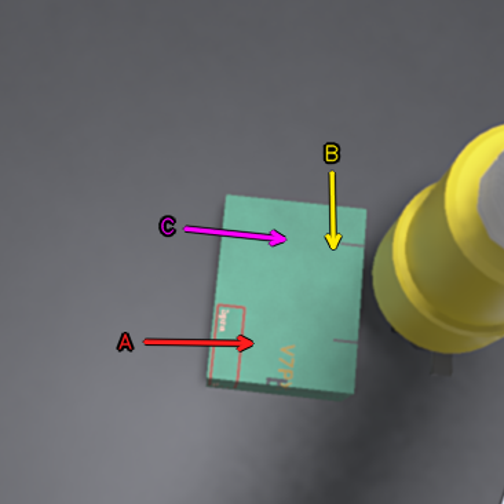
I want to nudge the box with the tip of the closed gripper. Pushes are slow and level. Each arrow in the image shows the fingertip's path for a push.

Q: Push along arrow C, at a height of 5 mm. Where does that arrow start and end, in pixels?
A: From (186, 228) to (283, 239)

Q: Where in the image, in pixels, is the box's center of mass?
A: (284, 300)

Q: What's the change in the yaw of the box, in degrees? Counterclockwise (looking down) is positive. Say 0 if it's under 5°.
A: -28
